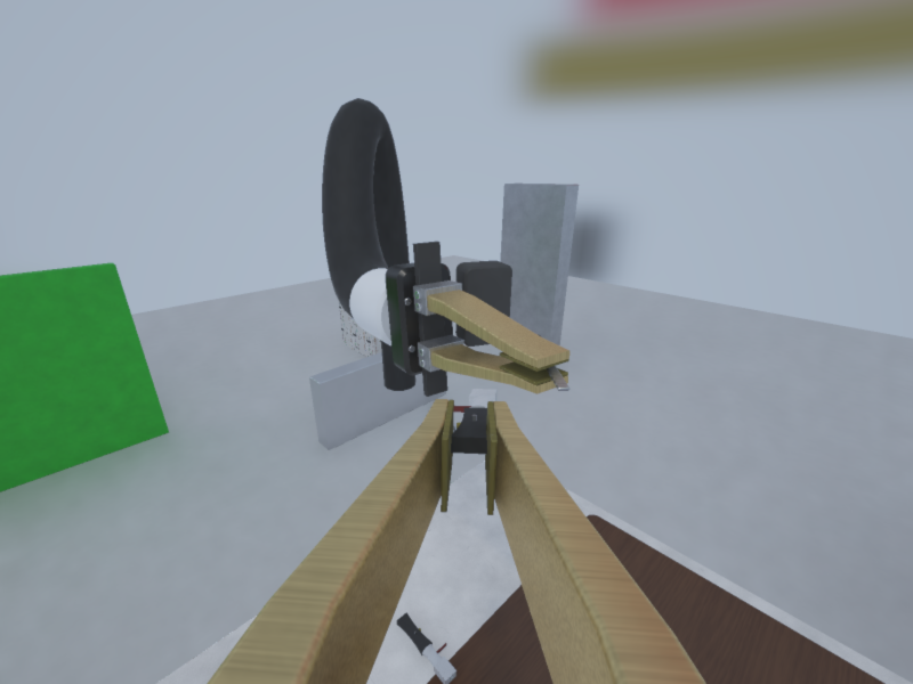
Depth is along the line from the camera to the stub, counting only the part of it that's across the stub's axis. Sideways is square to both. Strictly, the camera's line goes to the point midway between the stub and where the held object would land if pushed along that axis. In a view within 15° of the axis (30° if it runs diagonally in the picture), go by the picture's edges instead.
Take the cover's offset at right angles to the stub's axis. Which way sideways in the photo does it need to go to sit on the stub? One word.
right

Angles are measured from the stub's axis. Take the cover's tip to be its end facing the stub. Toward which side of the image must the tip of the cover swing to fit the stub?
Left

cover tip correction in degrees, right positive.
-4

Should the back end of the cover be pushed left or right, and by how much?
Right, 4°

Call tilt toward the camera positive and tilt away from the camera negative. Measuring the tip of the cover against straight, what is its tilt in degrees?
-15°

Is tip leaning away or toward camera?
away

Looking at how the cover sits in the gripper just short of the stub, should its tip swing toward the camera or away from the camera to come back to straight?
Its tip should swing 15° toward the camera.
